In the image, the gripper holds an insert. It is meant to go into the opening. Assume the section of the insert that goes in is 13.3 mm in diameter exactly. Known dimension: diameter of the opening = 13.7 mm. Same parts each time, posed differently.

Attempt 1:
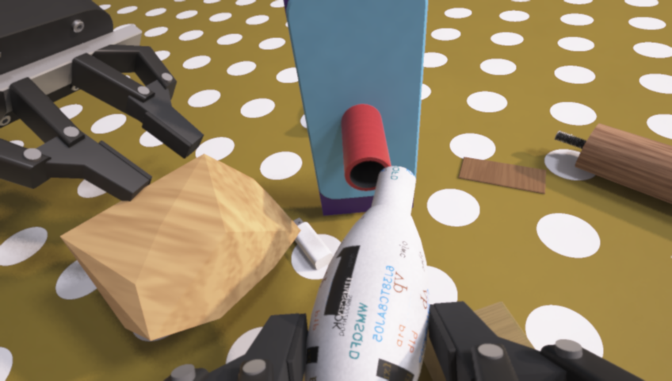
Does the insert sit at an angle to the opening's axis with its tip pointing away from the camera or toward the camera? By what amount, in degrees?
Toward, 6°
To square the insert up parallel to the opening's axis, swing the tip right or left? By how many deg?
Left, 17°

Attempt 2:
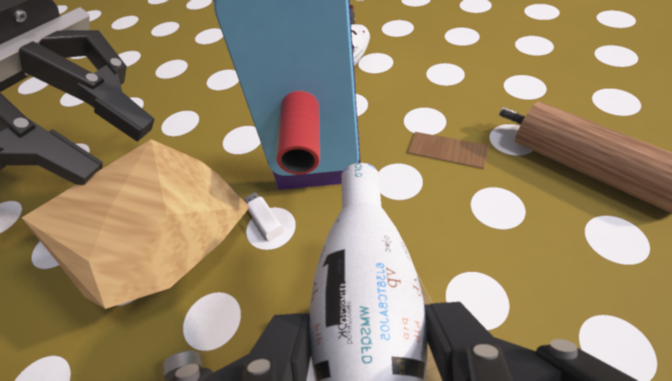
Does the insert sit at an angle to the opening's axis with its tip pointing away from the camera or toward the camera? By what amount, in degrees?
Toward, 3°
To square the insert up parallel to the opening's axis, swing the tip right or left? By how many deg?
Left, 2°
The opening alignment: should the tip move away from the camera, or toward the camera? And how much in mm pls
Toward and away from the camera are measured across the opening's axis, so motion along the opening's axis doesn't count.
Away, 7.5 mm

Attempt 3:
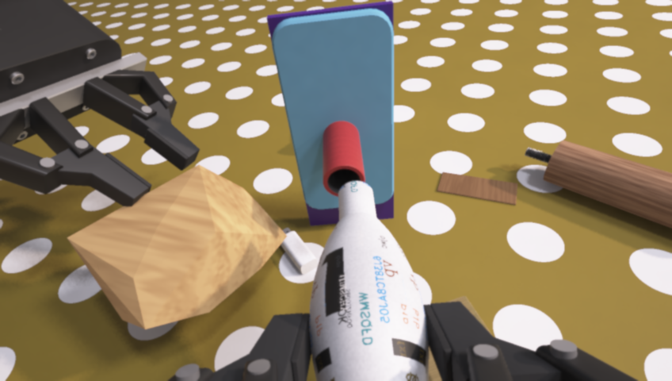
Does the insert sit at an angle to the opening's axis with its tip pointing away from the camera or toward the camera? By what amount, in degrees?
Toward, 2°
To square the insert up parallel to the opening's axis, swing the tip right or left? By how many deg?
0°
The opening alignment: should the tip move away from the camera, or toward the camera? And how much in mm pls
Away, 2.4 mm

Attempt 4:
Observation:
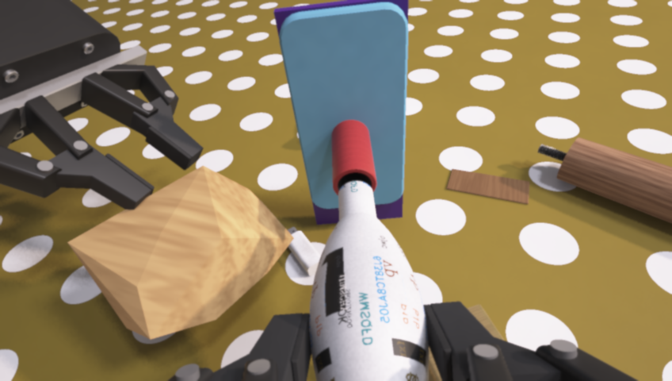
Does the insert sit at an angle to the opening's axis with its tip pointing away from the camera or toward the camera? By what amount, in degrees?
0°
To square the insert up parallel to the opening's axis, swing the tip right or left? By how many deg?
0°
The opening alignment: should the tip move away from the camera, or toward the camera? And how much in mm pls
0.0 mm

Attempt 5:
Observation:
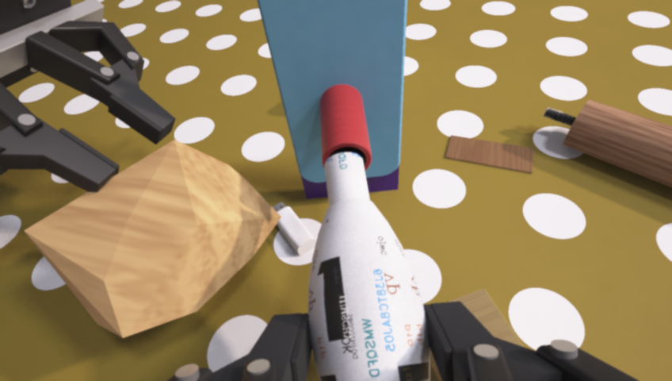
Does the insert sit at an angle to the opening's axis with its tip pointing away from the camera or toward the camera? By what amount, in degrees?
Toward, 15°
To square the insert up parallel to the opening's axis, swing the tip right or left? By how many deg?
Right, 3°
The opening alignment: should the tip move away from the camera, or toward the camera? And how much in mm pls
Away, 1.4 mm

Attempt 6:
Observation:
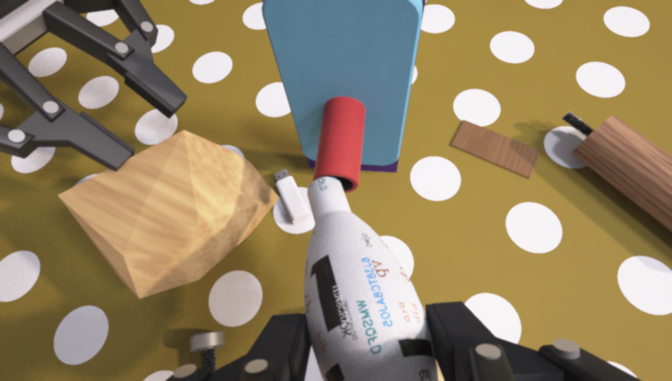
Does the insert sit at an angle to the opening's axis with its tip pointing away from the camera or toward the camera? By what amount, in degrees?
Away, 21°
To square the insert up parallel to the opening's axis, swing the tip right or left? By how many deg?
Right, 19°
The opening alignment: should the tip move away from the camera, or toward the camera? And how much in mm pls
Away, 0.7 mm

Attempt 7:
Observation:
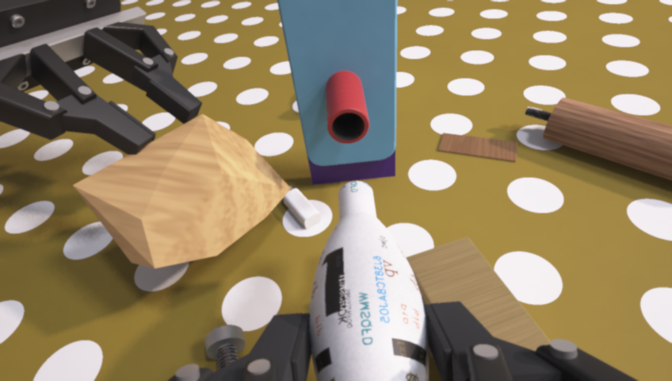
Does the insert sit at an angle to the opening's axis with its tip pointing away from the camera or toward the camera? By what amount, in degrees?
0°
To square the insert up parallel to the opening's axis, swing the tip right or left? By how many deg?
Left, 1°
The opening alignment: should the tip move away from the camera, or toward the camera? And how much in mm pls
Toward, 13.1 mm

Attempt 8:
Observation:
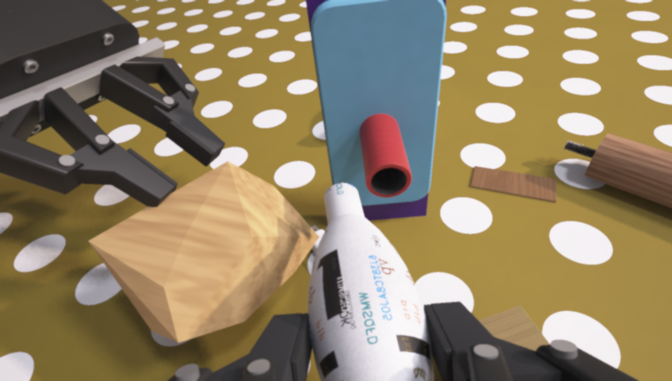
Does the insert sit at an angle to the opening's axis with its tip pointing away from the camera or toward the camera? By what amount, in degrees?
0°
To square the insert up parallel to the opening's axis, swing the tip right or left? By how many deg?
Right, 6°
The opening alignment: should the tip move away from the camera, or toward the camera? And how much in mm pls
Toward, 3.5 mm
